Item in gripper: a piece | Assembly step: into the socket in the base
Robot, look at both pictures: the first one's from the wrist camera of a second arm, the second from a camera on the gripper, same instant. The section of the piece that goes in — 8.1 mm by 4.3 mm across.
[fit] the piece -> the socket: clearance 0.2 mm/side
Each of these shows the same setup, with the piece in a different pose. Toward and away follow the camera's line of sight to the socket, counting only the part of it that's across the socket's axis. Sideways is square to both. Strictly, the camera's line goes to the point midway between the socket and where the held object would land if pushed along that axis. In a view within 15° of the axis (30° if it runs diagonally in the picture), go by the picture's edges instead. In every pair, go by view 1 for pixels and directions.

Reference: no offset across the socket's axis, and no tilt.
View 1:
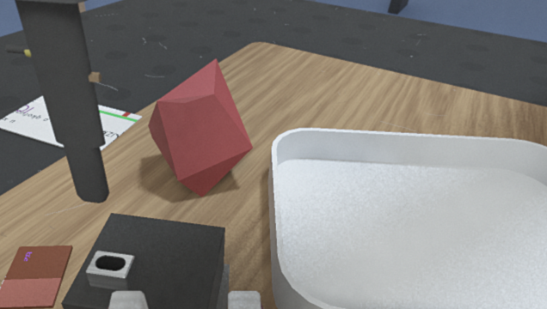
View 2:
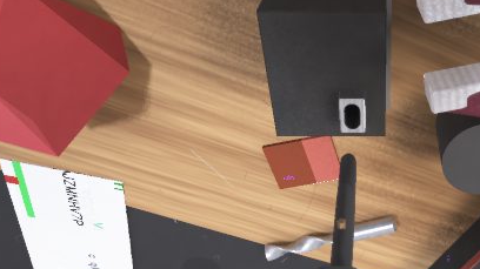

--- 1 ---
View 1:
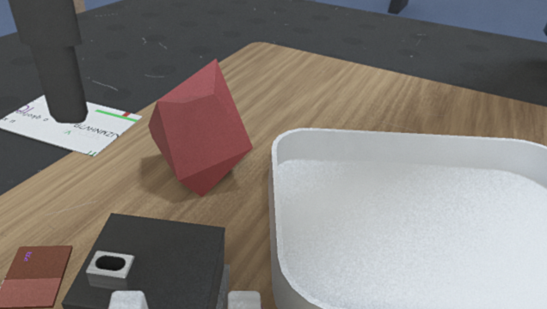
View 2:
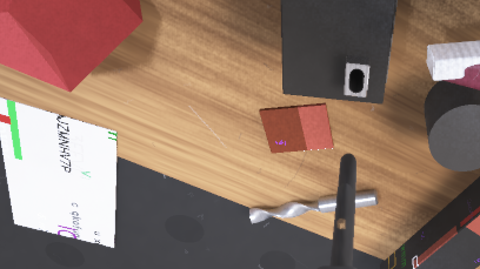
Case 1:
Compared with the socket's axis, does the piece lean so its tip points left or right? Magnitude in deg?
0°
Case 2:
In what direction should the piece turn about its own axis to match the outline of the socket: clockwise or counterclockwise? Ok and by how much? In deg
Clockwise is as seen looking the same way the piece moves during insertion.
Clockwise, 6°
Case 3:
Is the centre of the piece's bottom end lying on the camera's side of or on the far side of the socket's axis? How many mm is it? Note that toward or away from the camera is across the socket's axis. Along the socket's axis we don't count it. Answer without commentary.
Far side, 1.2 mm
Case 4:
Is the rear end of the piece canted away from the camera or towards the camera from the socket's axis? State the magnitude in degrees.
0°
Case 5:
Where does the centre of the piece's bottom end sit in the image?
(70, 119)
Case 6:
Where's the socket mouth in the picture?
(110, 263)
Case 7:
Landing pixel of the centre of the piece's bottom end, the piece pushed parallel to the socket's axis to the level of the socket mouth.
(106, 260)

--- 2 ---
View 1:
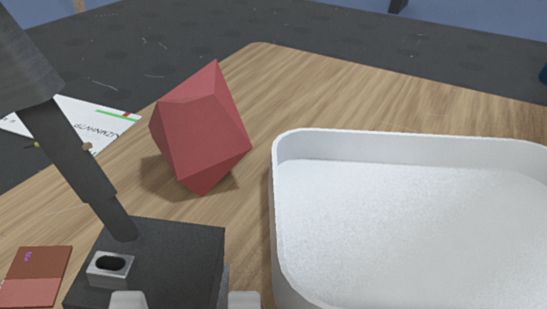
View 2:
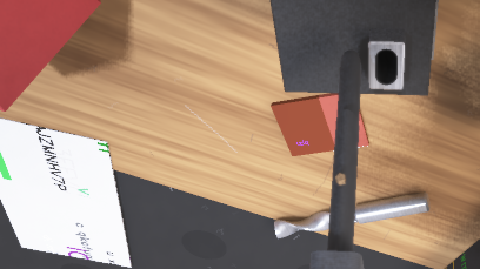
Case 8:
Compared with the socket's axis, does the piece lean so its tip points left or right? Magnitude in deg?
Right, 19°
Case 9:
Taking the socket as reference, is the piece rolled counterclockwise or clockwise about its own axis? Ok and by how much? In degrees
0°
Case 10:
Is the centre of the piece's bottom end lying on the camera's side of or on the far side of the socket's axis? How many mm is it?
Far side, 5.0 mm
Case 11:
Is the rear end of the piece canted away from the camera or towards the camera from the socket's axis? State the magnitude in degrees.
Away, 10°
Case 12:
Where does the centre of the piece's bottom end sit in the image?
(129, 237)
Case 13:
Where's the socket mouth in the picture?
(110, 263)
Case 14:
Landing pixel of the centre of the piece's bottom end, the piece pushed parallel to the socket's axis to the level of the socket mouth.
(130, 244)

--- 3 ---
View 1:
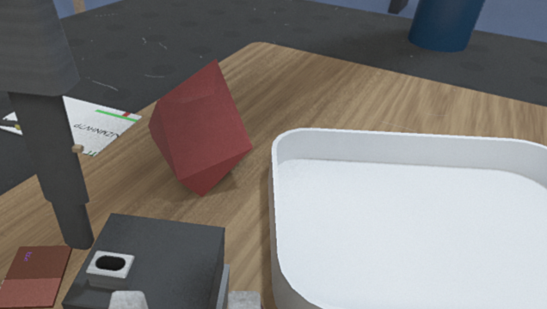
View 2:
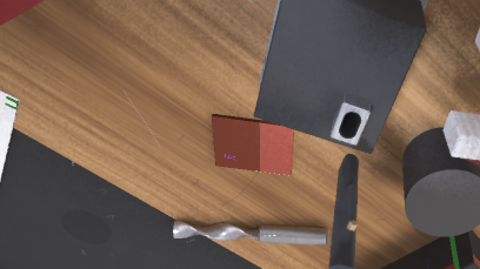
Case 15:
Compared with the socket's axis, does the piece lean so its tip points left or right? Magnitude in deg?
0°
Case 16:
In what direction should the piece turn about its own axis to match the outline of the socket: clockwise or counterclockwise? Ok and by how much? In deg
Counterclockwise, 1°
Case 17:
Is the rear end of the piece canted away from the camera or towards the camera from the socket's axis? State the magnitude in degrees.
0°
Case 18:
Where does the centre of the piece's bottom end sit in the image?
(80, 244)
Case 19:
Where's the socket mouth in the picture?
(110, 263)
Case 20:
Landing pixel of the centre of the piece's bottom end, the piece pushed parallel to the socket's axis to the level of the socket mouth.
(87, 265)
